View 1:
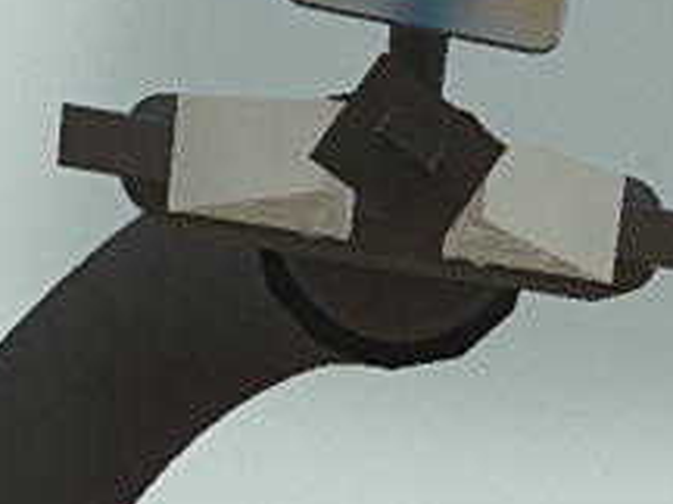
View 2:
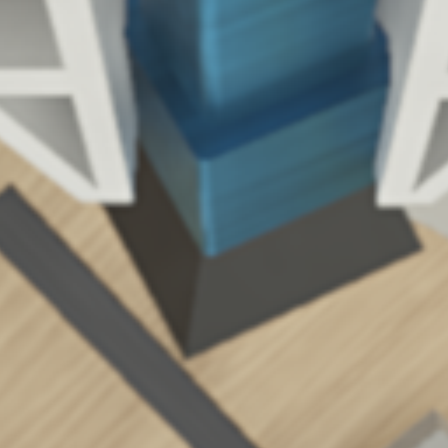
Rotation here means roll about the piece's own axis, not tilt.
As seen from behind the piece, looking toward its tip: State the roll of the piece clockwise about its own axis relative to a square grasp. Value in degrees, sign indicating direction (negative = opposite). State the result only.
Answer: -28
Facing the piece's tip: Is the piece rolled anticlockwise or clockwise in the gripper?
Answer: clockwise
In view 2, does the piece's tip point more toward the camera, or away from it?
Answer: away
